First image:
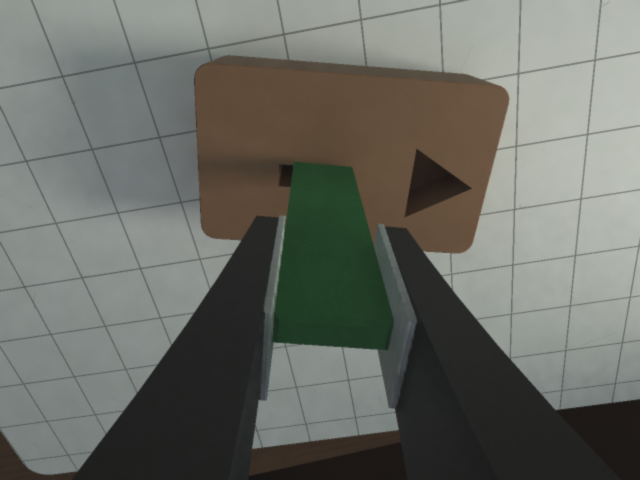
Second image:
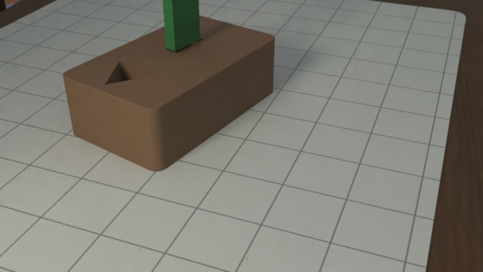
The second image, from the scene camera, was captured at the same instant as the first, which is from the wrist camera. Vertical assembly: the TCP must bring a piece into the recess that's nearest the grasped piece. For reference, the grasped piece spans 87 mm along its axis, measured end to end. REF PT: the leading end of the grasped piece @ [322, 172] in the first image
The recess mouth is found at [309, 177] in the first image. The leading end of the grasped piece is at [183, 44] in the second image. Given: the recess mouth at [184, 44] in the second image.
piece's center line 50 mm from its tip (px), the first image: [326, 236]
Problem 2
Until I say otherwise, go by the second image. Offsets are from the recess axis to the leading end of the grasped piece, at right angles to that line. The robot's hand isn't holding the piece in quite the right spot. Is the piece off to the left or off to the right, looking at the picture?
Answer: It's off to the left.
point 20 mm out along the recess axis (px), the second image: [182, 8]
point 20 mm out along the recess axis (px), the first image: [309, 198]
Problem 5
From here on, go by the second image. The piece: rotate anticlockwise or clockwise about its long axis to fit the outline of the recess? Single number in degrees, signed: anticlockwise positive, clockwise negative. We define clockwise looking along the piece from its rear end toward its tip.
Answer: 1
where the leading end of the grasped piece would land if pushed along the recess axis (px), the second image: [183, 48]
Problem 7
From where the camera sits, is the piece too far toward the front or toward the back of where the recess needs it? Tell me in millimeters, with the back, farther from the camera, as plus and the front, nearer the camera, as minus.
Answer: -5 mm
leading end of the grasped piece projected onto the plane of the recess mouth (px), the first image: [322, 170]
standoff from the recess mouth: 2 mm
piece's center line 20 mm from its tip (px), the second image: [181, 8]
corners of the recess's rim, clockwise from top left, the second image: [165, 49], [191, 36], [203, 39], [177, 52]
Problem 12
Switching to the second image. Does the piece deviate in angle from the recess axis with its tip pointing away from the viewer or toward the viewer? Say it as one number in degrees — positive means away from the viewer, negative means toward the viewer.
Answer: 0
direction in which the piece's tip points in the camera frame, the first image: [-0.01, -0.44, 0.90]
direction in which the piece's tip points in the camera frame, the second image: [0.00, 0.84, 0.54]
